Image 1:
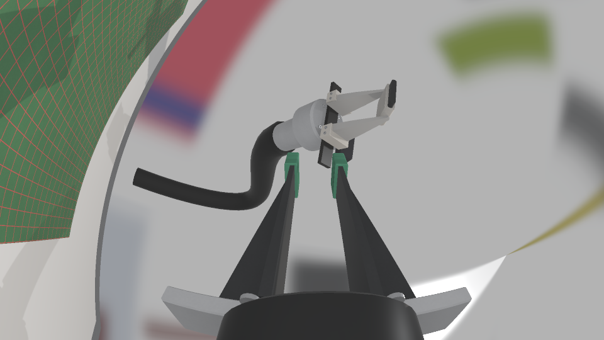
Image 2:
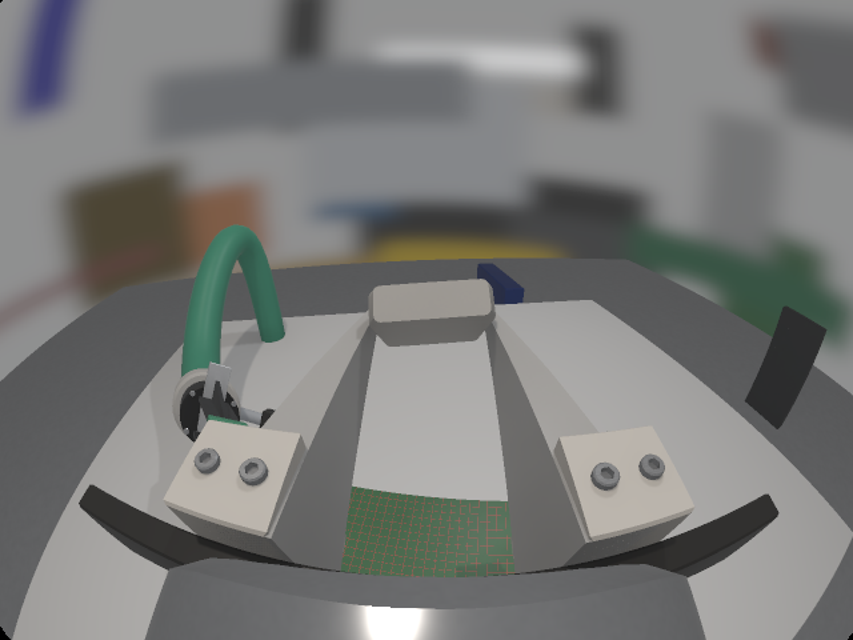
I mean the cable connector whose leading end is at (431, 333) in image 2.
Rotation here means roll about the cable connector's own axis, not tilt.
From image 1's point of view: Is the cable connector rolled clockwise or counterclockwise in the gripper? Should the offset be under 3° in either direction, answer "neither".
Clockwise

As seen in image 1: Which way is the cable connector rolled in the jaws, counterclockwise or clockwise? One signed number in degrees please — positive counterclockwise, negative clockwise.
-4.9
